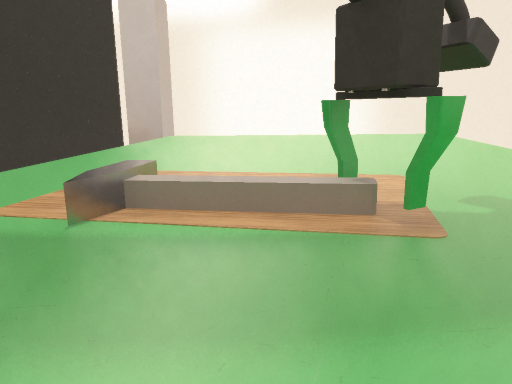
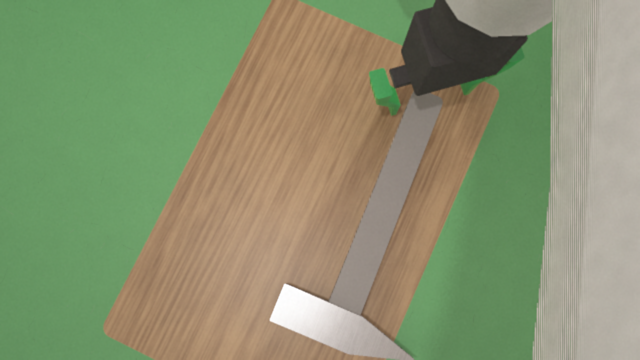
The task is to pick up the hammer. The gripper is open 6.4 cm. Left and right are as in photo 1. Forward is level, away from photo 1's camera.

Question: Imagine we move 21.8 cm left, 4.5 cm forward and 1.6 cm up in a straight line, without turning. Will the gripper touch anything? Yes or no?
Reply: Yes
